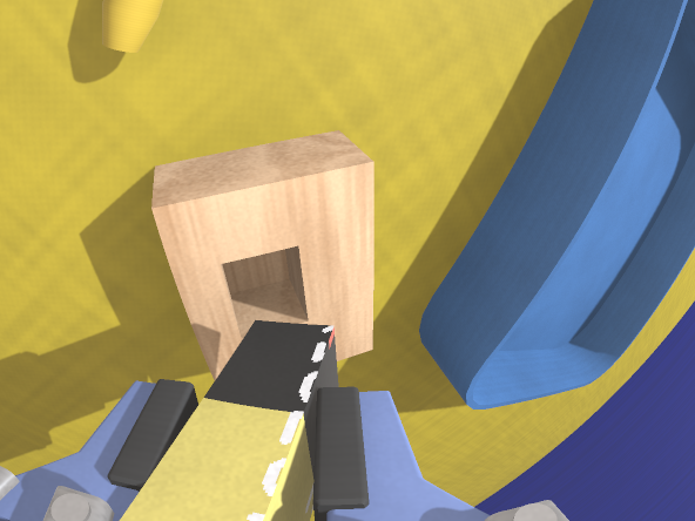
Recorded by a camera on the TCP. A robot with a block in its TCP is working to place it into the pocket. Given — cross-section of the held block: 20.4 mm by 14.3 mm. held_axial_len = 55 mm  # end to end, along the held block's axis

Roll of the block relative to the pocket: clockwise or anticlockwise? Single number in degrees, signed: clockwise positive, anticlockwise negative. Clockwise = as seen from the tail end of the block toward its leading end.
1
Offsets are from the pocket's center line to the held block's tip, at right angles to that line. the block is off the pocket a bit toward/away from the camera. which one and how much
away, 5.3 mm
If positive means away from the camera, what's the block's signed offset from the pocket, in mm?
+5.3 mm
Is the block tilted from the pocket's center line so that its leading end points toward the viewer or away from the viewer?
Away
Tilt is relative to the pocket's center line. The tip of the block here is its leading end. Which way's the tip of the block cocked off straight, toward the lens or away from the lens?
Away
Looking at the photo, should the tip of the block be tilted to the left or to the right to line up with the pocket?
To the left.
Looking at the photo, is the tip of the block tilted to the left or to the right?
To the right.
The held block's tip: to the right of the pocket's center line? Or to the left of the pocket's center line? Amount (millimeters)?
Right, 1.1 mm
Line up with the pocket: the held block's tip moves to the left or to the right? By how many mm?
Left, 1.1 mm
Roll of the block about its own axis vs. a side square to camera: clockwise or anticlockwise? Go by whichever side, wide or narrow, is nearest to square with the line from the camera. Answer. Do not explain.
Anticlockwise
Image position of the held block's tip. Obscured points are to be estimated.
(300, 365)
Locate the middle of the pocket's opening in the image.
(267, 295)
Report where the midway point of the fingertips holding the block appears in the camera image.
(261, 428)
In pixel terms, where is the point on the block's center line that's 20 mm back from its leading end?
(267, 442)
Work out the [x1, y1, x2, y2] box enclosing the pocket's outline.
[220, 245, 308, 338]
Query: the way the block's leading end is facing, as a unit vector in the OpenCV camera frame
[0.19, -0.21, 0.96]
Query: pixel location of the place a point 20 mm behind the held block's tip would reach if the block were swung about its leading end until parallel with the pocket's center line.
(338, 454)
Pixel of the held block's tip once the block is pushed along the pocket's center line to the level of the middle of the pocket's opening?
(279, 311)
